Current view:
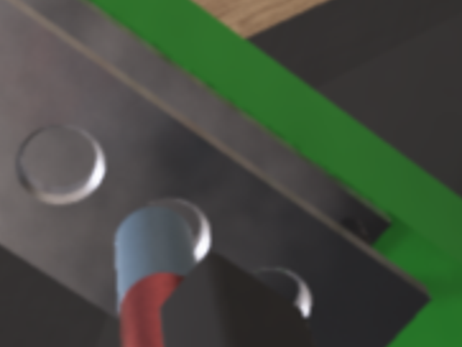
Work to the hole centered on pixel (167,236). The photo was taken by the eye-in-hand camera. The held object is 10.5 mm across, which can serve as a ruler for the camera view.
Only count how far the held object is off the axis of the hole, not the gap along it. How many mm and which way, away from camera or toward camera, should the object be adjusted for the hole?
8 mm away from the camera.
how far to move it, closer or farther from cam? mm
farther, 8 mm
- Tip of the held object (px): (153, 239)
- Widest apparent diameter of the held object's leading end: 74 px
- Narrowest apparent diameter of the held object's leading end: 65 px
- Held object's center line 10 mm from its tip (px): (159, 286)
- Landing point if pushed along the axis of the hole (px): (148, 193)
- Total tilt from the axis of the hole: 0 deg
